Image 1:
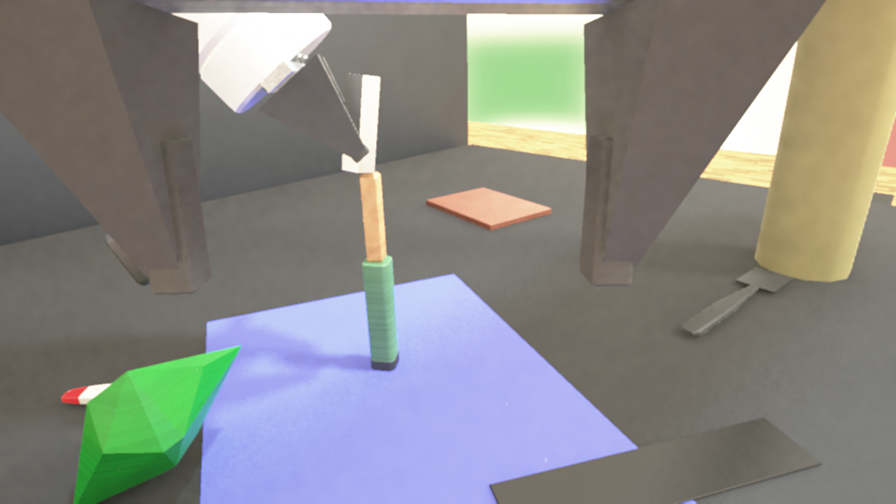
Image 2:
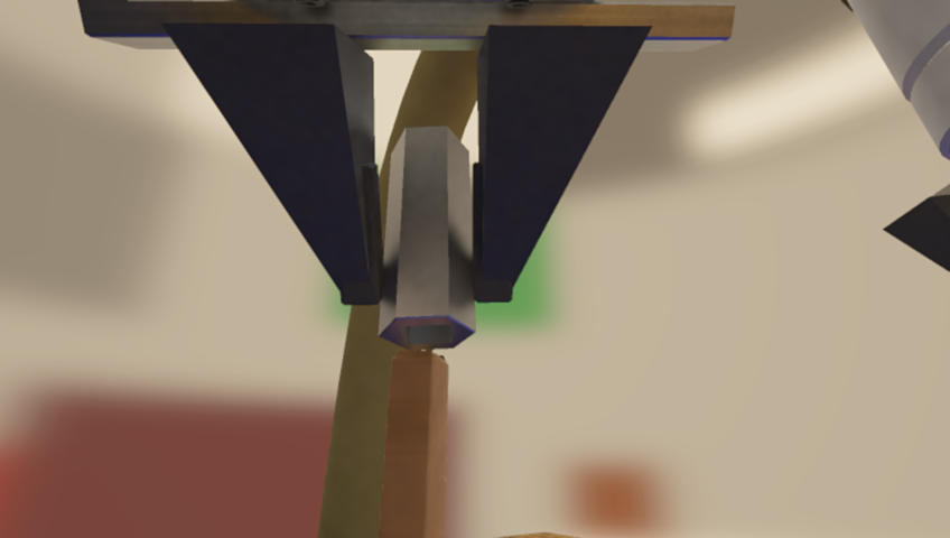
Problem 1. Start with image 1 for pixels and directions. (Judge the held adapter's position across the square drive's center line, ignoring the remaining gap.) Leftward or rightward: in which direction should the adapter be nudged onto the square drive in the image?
Rightward
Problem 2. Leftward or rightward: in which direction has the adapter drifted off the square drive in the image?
Leftward
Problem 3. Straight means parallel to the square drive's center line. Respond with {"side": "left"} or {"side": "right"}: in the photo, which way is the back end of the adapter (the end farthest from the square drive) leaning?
{"side": "right"}
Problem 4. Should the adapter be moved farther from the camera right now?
Yes
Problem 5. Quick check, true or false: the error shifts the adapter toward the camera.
True
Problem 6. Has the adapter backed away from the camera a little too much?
No
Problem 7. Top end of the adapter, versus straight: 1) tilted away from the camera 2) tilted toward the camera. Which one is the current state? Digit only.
1
